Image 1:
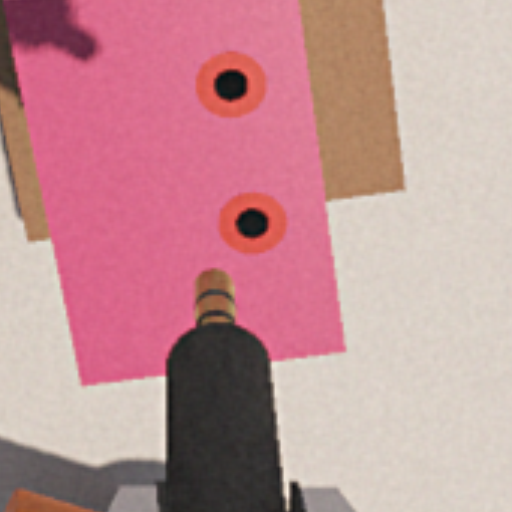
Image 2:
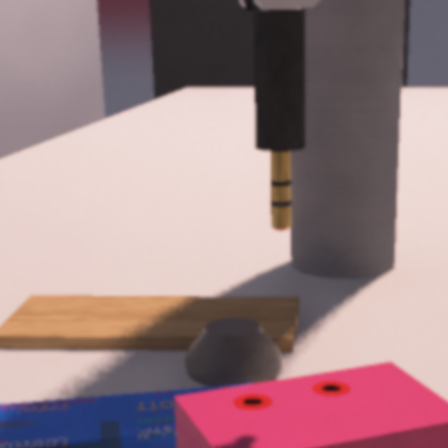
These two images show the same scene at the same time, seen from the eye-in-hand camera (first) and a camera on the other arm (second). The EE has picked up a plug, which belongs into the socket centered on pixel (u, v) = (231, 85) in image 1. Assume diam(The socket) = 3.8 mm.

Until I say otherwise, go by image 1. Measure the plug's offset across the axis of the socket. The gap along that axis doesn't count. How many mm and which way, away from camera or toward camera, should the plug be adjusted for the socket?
4.9 mm toward the camera.

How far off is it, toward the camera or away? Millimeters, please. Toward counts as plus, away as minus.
-4.9 mm

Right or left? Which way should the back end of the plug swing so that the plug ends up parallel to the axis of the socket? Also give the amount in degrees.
0°
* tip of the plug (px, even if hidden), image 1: (213, 283)
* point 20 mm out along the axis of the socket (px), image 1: (238, 166)
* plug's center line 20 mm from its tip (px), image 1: (220, 409)
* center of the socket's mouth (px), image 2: (252, 401)
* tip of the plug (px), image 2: (280, 229)
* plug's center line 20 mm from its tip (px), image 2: (280, 111)
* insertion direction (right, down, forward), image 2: [0.02, 0.93, 0.36]
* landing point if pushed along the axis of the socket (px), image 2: (282, 404)
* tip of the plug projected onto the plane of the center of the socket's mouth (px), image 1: (205, 129)

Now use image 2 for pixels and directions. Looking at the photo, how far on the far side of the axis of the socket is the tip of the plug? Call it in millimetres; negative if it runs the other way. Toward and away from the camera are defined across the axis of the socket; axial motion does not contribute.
-1.5
